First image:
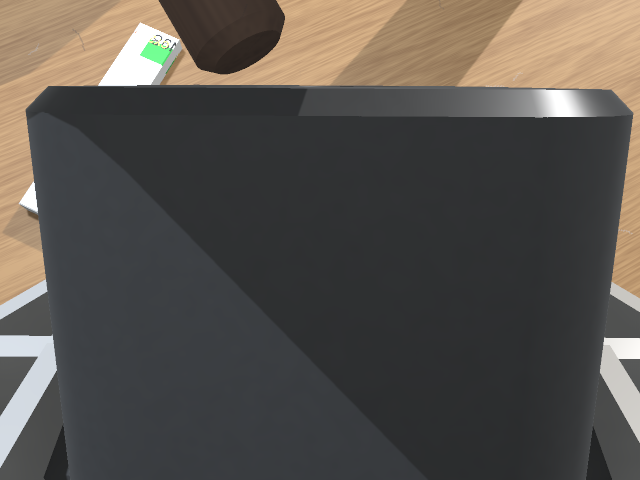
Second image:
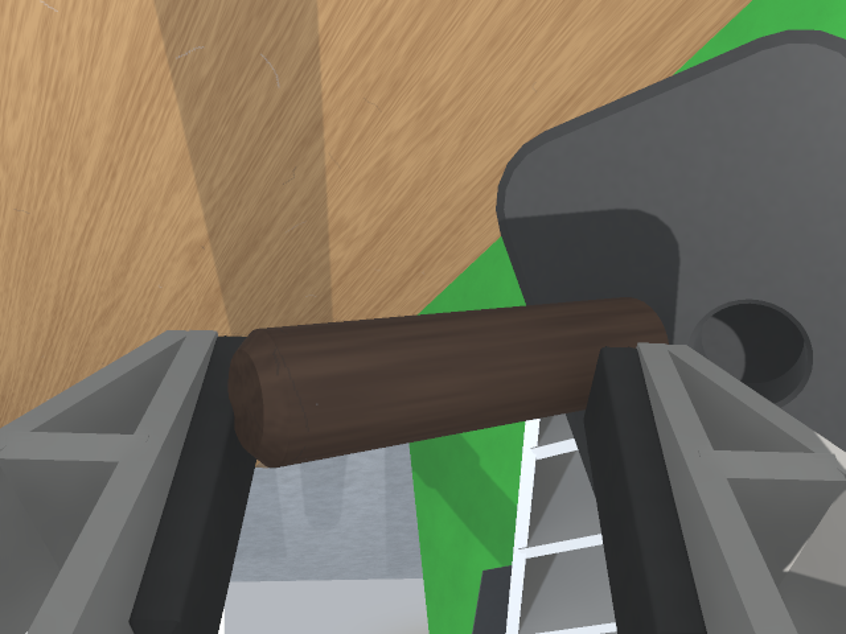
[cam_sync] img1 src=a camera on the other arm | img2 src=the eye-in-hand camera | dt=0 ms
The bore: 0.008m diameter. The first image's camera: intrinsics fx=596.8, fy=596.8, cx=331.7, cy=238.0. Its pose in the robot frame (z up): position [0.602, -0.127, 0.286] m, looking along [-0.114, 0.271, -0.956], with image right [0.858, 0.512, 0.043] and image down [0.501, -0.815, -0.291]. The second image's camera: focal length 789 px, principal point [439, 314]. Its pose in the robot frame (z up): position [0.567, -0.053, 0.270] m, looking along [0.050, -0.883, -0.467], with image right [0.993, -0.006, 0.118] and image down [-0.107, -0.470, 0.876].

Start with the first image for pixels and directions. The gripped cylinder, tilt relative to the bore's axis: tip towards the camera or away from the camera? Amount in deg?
17° towards
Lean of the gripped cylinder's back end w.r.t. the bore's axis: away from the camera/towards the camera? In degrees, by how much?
17° away
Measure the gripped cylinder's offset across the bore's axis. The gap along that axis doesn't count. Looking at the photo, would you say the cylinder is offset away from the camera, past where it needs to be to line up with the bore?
Yes
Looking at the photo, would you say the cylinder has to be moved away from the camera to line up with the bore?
No
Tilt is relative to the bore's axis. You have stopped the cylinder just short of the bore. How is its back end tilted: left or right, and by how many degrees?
Left, 30°
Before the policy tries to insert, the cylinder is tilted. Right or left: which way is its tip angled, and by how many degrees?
Right, 30 degrees
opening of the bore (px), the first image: [339, 86]
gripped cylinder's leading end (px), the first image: [247, 53]
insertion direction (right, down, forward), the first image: [-0.01, 0.97, 0.25]
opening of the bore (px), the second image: [748, 357]
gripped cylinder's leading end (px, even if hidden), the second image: [638, 347]
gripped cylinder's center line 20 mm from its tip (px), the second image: [408, 378]
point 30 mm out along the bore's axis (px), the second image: [720, 521]
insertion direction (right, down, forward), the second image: [0.39, -0.17, 0.91]
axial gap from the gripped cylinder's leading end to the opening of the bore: 2.4 mm
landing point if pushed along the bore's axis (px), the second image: [643, 340]
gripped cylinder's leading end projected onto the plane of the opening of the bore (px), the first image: [248, 85]
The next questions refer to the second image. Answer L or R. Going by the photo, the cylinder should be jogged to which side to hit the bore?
R
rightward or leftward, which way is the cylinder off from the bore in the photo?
leftward
